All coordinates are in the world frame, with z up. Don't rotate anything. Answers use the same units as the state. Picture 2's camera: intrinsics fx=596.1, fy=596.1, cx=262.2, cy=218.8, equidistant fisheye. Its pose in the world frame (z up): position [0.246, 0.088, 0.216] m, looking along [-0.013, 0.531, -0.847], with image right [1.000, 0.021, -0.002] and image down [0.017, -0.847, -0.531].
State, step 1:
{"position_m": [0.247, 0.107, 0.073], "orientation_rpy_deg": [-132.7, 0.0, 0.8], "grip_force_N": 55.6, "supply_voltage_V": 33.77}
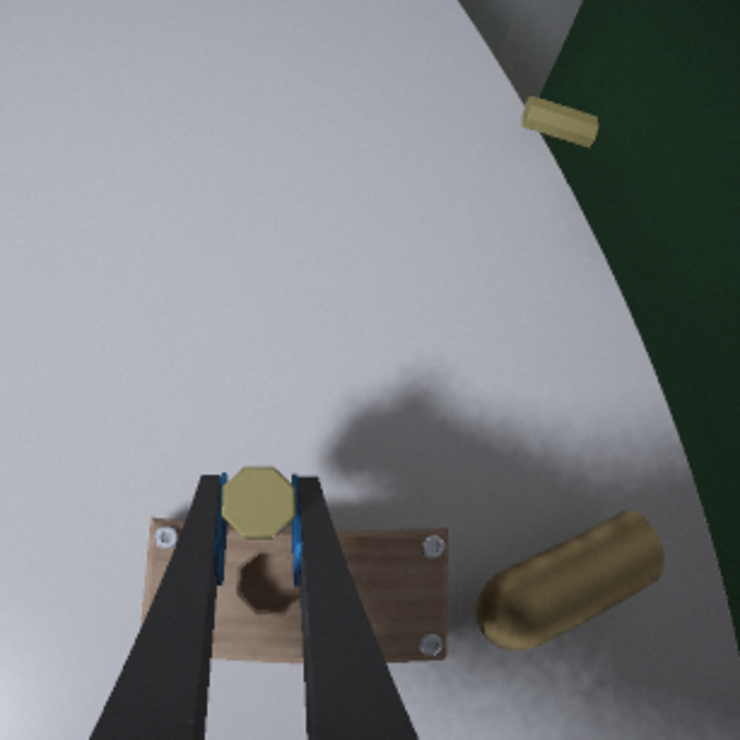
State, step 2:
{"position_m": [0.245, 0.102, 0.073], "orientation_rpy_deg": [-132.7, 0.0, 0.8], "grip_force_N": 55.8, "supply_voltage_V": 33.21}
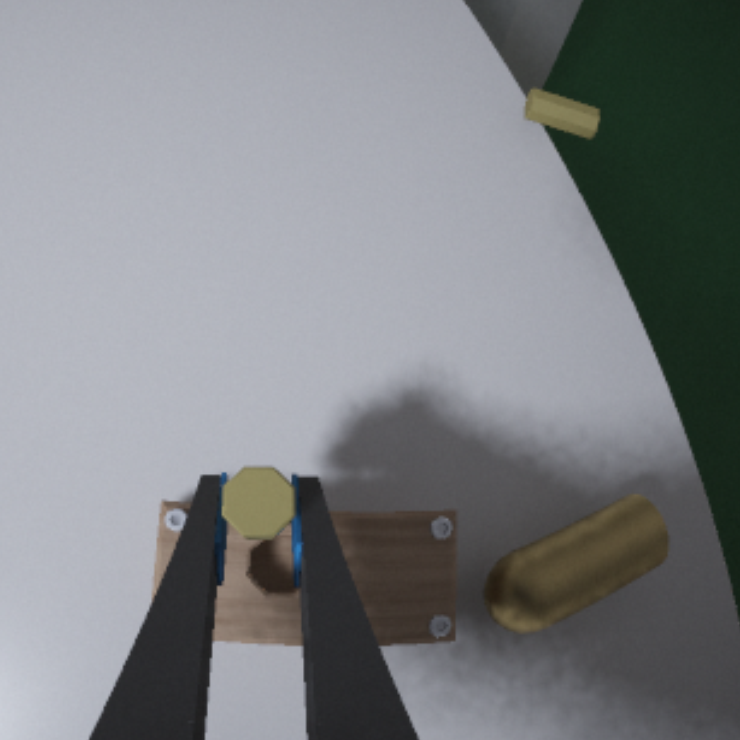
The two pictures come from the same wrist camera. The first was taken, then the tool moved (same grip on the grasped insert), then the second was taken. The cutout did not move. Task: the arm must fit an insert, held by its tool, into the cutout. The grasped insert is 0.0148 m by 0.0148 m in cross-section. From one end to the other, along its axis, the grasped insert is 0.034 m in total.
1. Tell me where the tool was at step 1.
[0.247, 0.107, 0.073]
